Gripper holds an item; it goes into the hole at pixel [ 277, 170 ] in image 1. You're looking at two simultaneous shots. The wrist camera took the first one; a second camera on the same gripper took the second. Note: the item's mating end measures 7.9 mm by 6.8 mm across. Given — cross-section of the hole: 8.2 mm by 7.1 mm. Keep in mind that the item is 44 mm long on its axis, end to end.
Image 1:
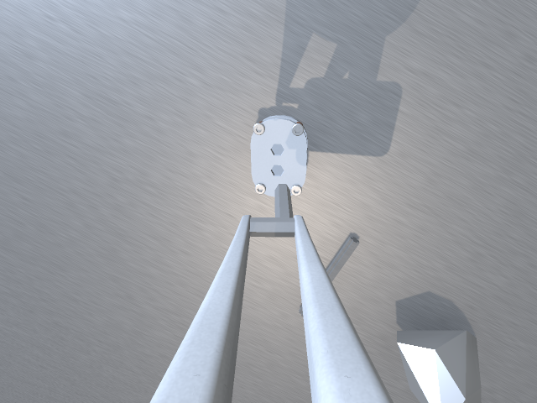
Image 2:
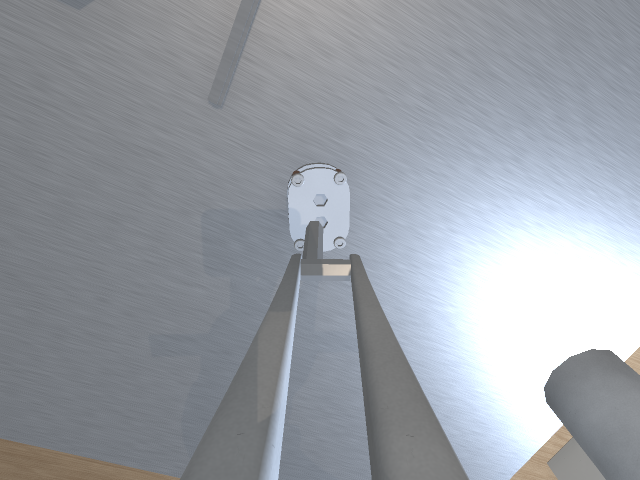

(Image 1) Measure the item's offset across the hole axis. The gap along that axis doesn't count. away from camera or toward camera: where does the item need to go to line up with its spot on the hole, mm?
away from camera, 3.0 mm
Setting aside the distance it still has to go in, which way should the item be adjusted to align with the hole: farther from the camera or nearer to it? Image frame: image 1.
Farther
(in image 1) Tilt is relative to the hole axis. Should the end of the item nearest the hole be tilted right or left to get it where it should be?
right
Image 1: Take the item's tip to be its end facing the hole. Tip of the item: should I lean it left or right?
Right.
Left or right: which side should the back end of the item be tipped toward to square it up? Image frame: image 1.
Left
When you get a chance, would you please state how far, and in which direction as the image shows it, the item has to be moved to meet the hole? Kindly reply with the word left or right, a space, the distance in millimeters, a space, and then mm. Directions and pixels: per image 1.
left 5.6 mm
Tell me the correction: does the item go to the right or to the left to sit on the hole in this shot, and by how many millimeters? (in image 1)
To the left, 5.6 millimeters
